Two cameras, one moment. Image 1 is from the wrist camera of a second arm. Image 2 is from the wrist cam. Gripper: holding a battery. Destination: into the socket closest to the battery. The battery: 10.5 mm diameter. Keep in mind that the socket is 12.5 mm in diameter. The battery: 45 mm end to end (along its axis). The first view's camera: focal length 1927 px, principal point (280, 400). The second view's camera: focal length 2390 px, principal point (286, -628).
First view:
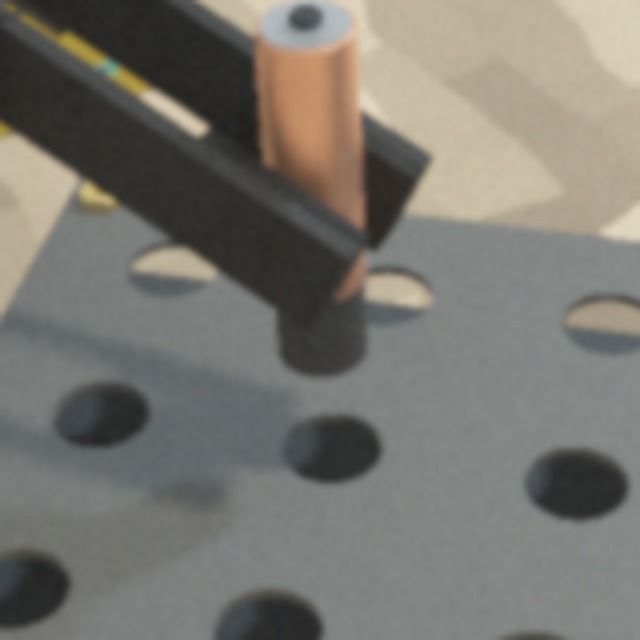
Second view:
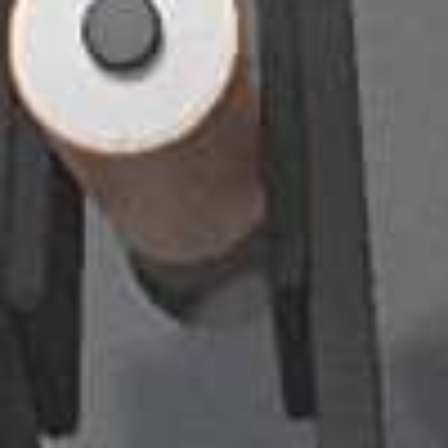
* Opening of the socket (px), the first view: (331, 447)
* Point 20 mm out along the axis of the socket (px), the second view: (193, 176)
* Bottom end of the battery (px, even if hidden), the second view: (199, 199)
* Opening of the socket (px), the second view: (217, 229)
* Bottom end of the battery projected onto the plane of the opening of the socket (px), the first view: (327, 446)
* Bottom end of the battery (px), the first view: (323, 350)
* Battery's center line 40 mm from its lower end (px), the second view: (132, 53)
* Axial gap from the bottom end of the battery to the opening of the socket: 15.5 mm
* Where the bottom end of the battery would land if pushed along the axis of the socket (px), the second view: (217, 238)
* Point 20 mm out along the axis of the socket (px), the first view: (325, 322)
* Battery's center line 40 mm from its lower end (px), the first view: (307, 56)

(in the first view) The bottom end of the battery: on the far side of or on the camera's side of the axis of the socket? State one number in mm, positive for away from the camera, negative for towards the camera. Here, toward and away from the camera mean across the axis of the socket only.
0.3
